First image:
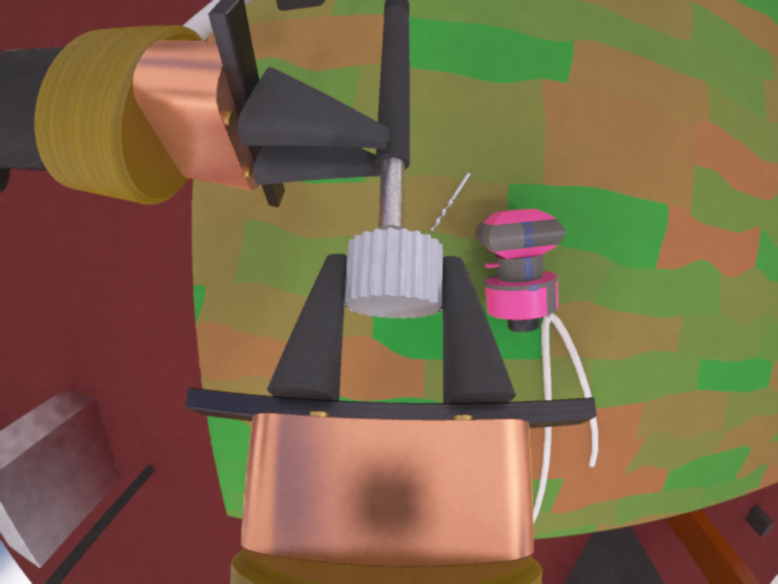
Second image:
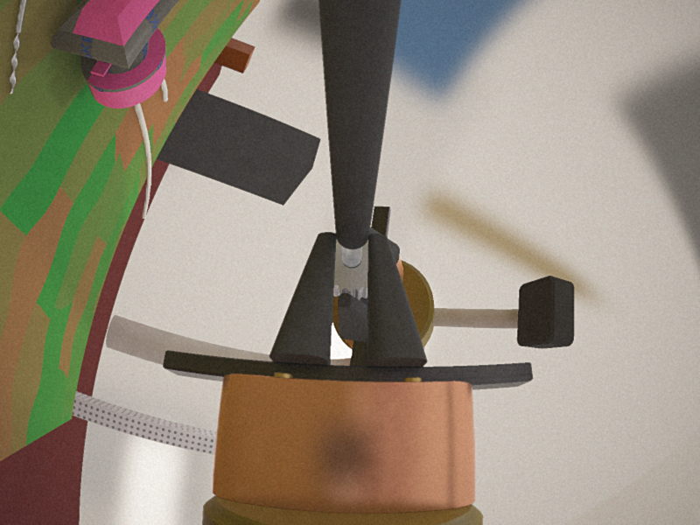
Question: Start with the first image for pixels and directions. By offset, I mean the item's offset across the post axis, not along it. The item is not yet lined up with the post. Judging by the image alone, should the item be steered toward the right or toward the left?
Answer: Toward the left
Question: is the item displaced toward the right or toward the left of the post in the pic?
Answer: toward the right
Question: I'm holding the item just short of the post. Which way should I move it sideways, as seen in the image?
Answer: Left.
